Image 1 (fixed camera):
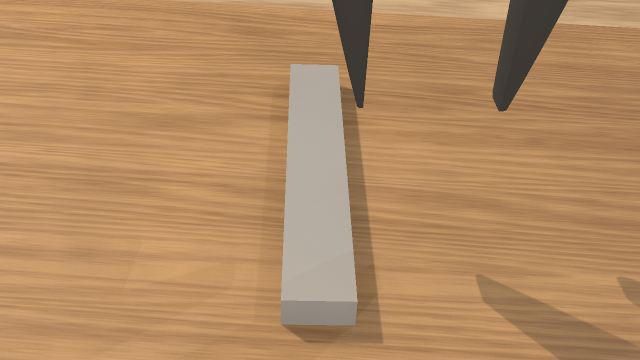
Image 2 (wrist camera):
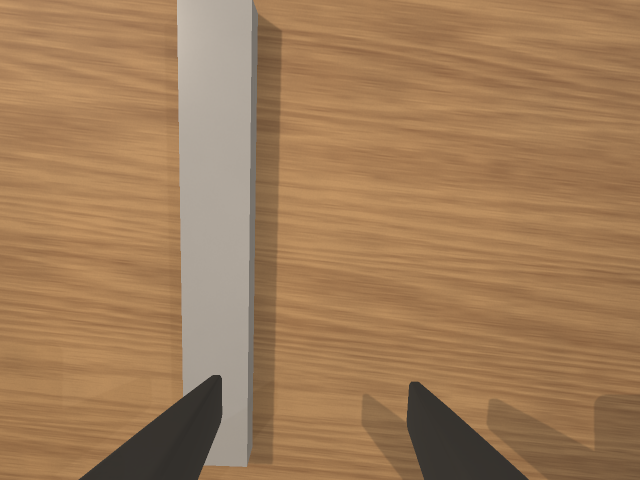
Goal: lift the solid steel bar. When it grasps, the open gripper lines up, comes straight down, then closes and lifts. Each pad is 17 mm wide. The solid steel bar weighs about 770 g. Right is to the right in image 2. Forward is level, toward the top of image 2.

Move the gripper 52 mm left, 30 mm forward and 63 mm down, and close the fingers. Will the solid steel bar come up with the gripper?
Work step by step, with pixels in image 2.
Open fingertips: [147, 267] and [272, 271]
Their height above the table: 6 mm
Way in: clear.
The fingers overlap it by 8 mm from their tips.
Width at the pads: 31 mm
Once gripped, the pads press on it head-on.
Weight: about 770 g
Center of mass: [219, 249], 10 mm horizontally from the middle of where it's gripped
The pads can hold that.
Answer: Yes
